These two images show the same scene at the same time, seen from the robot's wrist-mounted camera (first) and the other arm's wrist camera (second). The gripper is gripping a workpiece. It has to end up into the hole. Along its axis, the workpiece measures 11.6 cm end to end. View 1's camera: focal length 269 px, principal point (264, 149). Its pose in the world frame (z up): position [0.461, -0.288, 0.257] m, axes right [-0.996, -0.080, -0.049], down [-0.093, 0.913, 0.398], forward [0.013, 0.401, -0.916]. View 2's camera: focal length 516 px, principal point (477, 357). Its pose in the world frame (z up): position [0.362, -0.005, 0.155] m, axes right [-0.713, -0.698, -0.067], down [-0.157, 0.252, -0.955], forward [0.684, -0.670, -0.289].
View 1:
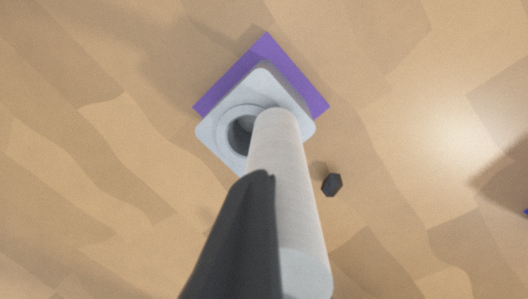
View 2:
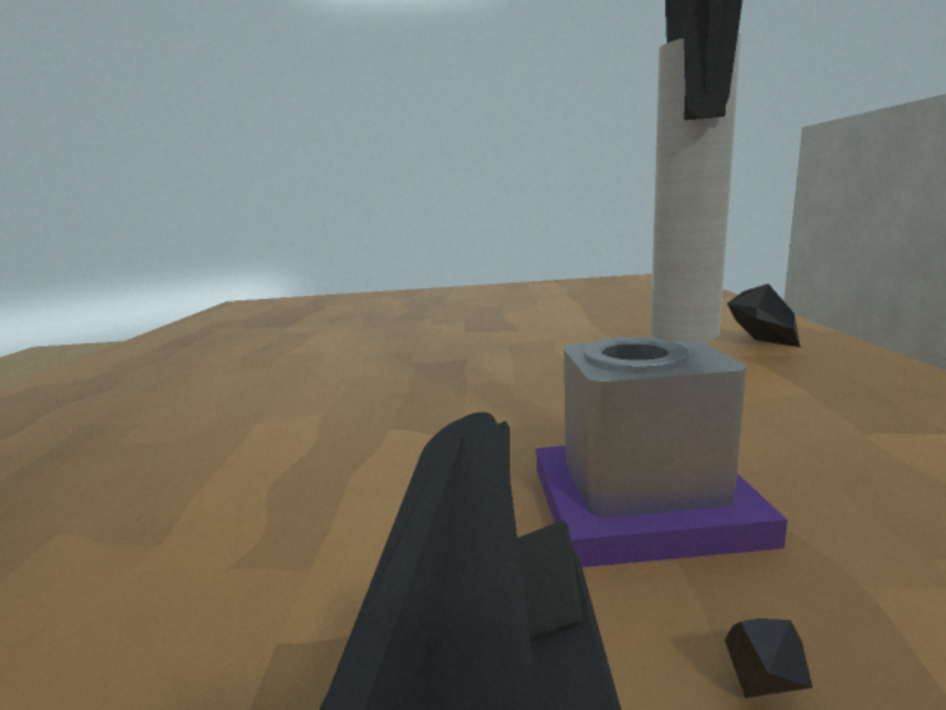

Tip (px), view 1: (275, 128)
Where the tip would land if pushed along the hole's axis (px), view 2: (683, 349)
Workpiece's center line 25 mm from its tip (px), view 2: (686, 278)
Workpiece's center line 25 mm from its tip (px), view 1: (276, 144)
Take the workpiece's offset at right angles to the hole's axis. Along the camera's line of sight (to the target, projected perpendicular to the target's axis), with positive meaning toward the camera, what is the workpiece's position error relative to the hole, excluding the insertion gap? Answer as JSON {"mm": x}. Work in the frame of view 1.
{"mm": 12}
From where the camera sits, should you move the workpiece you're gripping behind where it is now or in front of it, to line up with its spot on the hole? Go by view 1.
Behind
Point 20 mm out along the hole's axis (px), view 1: (245, 149)
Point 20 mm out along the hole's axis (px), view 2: (635, 307)
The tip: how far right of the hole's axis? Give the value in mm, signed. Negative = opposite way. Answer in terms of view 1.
17
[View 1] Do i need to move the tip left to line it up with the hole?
Yes
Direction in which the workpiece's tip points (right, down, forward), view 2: [0.08, 0.94, 0.32]
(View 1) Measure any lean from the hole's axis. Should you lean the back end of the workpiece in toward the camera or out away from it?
toward
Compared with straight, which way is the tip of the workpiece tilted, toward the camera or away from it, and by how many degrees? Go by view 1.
Toward the camera, 2°
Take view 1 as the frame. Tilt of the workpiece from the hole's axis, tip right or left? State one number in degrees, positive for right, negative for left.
-1
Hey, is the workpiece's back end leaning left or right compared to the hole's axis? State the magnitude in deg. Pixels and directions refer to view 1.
1° right
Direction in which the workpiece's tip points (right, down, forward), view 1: [0.04, -0.43, 0.90]
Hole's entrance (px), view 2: (634, 349)
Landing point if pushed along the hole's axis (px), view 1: (276, 125)
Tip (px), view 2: (684, 332)
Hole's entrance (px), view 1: (248, 137)
